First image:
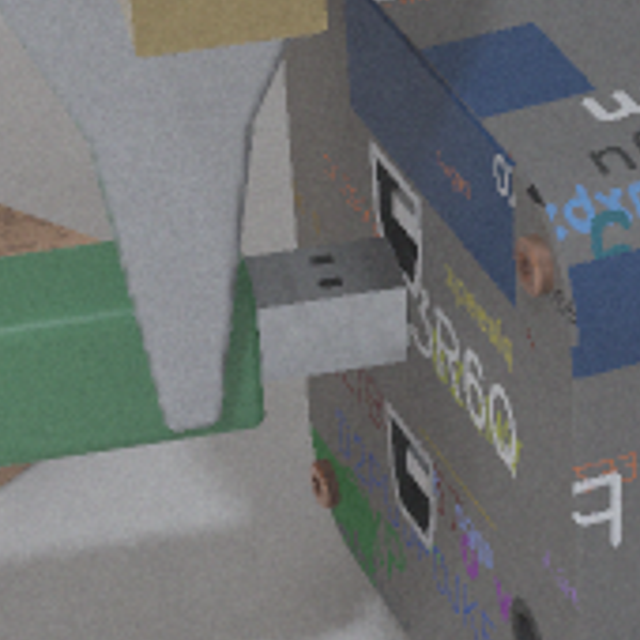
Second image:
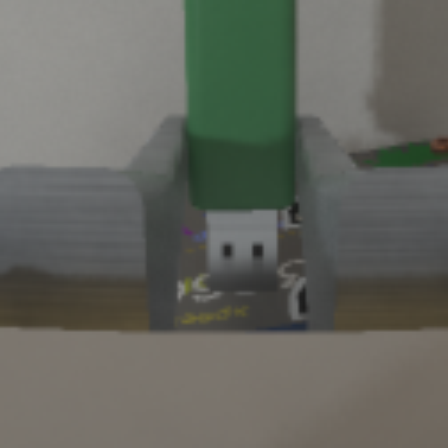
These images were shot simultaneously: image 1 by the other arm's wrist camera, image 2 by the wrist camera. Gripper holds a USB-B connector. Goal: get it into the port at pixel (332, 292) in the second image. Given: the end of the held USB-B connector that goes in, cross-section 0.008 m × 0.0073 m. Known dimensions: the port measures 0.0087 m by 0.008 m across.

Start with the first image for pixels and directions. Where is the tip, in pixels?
[400, 301]
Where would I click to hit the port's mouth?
[397, 223]
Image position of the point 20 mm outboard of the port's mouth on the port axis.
[160, 282]
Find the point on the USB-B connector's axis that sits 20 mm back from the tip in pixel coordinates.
[146, 340]
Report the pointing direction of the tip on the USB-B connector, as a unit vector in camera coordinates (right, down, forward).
[0.99, -0.16, 0.07]
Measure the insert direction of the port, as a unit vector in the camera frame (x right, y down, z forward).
[0.94, -0.26, 0.20]
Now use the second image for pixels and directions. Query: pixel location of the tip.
[242, 277]
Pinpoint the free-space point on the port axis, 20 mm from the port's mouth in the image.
[307, 143]
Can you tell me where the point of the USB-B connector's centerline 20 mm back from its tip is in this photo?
[241, 123]
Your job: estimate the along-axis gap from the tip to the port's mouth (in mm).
3.8
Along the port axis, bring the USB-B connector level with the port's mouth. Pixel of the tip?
[248, 304]
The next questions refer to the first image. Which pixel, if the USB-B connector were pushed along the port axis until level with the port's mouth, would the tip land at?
[446, 289]
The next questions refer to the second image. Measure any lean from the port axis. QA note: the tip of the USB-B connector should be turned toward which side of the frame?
Right
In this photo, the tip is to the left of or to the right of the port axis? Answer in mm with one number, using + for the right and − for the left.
-10.4
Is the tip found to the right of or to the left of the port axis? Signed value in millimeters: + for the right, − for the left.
-10.4
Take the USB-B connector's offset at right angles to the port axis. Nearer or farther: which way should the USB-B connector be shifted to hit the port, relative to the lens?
Nearer
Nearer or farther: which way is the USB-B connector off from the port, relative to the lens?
Farther
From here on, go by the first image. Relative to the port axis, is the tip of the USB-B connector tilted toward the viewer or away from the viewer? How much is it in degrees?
8.3° toward
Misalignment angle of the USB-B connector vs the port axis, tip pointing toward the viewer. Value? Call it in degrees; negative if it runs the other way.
8.3
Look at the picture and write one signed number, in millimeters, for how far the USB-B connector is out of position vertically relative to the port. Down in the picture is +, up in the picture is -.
+5.9 mm
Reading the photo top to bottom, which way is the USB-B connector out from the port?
Toward the bottom
